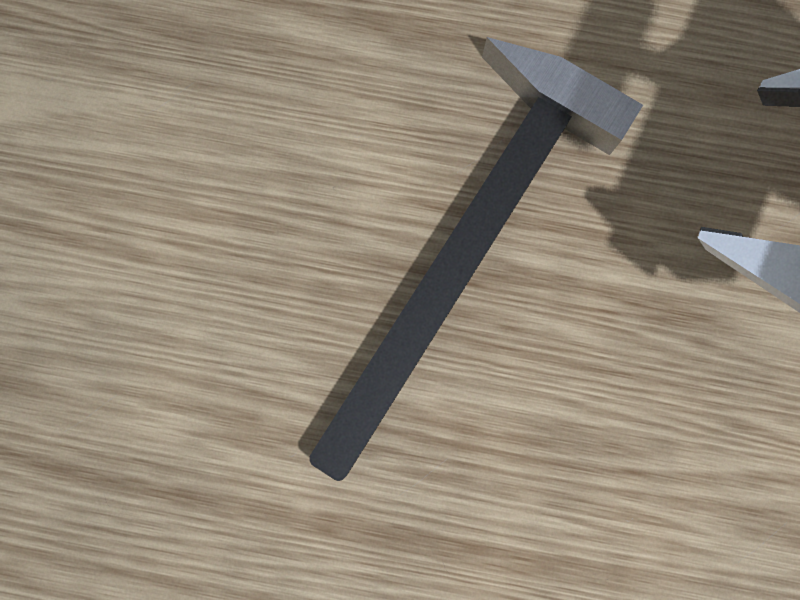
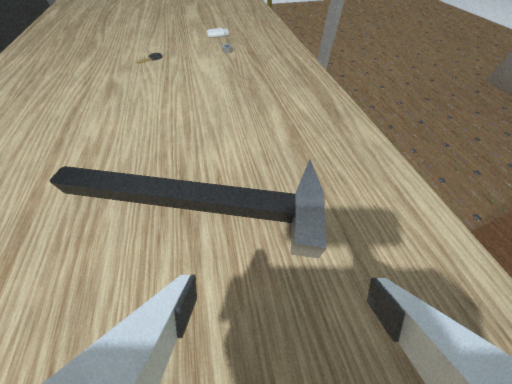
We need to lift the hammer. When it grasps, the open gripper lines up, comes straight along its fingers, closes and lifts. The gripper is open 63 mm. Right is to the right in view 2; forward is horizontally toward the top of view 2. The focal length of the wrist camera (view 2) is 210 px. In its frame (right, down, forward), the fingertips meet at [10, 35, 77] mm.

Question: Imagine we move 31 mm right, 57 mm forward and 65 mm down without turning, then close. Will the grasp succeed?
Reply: Yes

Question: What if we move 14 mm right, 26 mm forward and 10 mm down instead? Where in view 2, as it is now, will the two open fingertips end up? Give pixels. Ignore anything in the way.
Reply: [240, 233] and [371, 235]

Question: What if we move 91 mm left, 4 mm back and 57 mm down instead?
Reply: [58, 313] and [167, 315]

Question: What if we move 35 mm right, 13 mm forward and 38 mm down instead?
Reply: [278, 276] and [393, 278]

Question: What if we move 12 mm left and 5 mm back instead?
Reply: [160, 301] and [338, 304]
